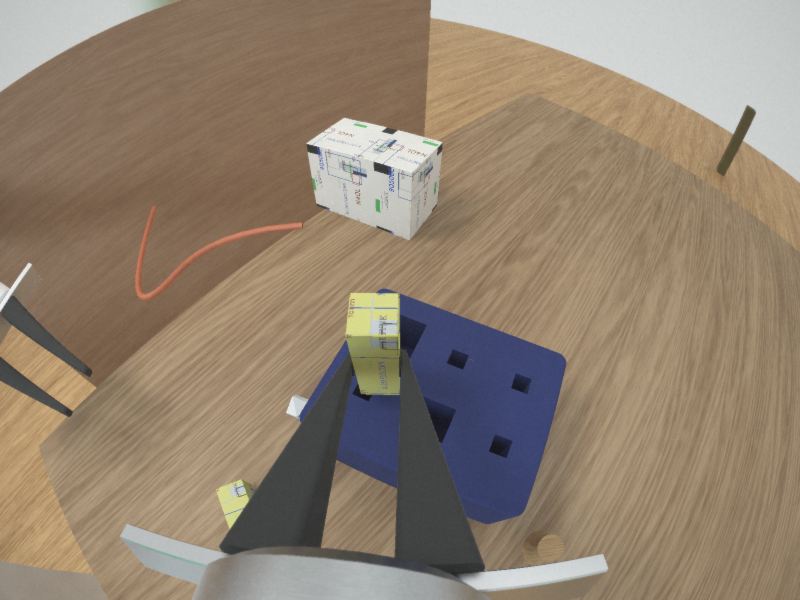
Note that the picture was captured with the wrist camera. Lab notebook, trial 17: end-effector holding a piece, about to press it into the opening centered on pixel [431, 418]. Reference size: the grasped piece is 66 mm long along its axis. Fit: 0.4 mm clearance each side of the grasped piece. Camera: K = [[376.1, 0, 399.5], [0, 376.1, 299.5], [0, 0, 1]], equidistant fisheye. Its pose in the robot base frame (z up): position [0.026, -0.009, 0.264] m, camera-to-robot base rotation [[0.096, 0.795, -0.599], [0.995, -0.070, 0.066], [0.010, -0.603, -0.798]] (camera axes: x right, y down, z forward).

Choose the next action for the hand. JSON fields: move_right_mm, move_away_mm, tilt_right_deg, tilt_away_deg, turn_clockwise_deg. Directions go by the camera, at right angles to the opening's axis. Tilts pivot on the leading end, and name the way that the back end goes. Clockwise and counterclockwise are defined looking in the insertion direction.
{"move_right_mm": 29.4, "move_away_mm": -19.0, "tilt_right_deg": 1, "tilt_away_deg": 2, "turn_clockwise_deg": 24}
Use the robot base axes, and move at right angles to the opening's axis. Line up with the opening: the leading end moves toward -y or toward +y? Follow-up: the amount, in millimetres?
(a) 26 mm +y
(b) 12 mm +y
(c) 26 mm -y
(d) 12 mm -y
a
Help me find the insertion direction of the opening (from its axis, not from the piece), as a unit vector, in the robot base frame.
[0.00, 0.00, -1.00]
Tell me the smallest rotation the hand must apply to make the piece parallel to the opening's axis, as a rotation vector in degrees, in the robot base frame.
[-1, -2, 0]
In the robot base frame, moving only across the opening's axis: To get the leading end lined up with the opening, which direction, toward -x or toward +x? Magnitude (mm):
24 mm +x
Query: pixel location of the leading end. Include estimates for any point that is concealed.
(381, 377)
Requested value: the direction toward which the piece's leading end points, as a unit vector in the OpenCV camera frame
[0.01, 0.57, 0.82]
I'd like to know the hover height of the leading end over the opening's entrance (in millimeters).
10
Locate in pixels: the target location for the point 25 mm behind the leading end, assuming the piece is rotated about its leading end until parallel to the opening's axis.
(379, 356)
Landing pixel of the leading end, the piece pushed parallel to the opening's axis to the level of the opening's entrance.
(381, 384)
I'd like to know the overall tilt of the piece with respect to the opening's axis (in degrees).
2
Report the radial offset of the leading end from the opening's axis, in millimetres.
35
